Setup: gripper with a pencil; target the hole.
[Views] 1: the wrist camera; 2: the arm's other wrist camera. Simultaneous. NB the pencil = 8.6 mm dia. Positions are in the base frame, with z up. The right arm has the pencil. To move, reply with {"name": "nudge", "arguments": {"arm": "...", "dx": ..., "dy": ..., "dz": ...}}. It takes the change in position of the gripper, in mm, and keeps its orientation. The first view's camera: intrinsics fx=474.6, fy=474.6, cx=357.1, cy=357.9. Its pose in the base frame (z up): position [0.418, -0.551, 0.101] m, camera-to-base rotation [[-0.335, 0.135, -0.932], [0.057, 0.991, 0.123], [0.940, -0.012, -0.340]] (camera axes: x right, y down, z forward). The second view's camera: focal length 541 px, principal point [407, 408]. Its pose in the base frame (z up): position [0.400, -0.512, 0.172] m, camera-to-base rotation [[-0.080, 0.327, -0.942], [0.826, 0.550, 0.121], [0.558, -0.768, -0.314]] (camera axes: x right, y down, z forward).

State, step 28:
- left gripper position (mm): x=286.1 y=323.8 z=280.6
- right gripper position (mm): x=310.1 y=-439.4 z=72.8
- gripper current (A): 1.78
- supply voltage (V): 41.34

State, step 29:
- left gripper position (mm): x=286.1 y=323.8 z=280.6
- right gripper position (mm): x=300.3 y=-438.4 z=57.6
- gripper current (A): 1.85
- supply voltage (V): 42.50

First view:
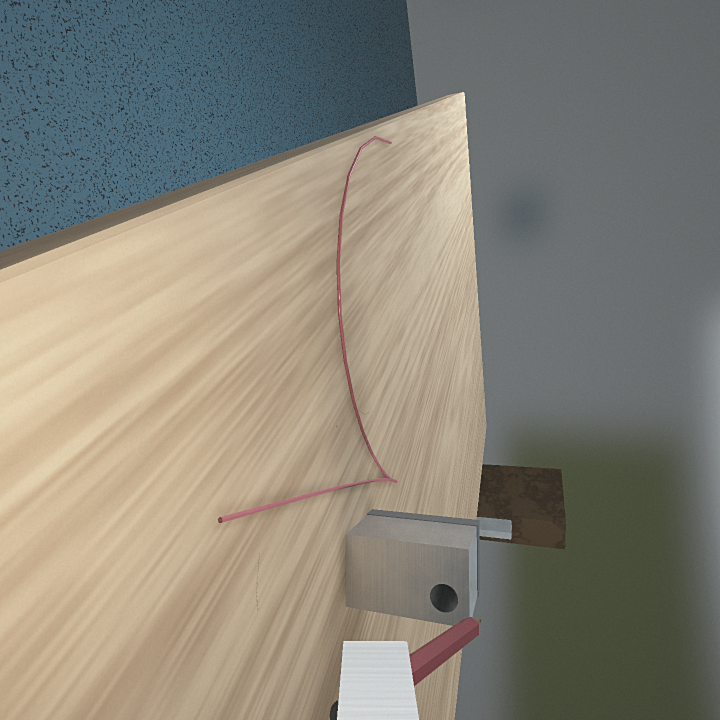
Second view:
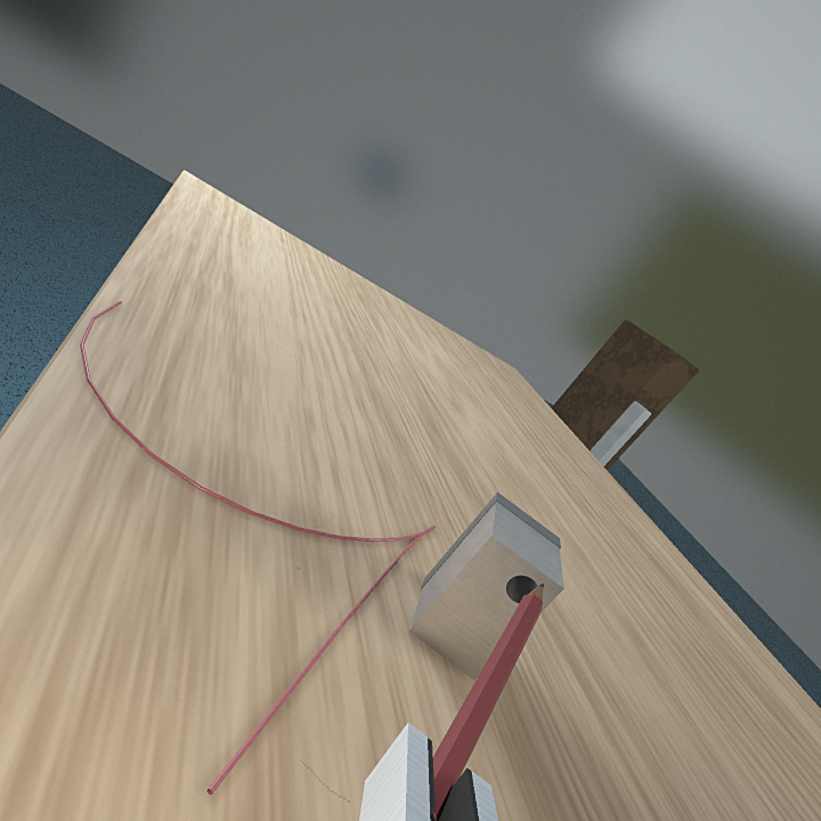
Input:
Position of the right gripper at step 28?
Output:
x=310.1 y=-439.4 z=72.8
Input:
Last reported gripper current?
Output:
1.85 A
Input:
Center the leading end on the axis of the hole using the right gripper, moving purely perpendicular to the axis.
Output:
{"name": "nudge", "arguments": {"arm": "right", "dx": 1.0, "dy": 6.0, "dz": -21.7}}
